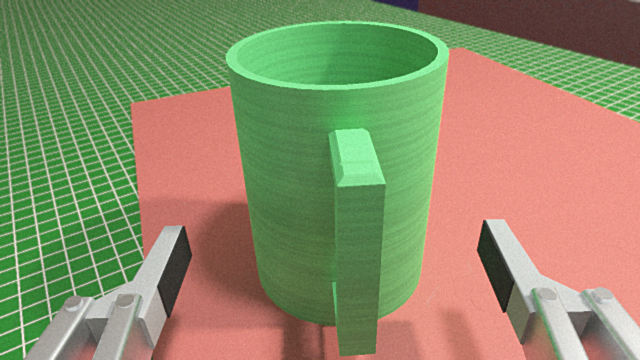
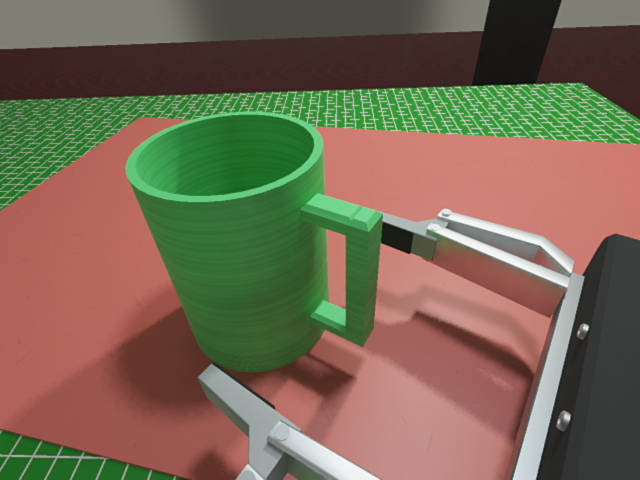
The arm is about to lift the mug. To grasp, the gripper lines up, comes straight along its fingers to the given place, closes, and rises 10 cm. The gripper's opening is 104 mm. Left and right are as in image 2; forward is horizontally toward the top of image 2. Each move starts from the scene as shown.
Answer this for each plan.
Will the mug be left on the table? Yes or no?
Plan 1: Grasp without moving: No
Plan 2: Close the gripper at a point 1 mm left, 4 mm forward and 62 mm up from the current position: Yes
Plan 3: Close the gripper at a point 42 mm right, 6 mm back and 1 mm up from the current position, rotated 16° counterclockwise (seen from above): Yes
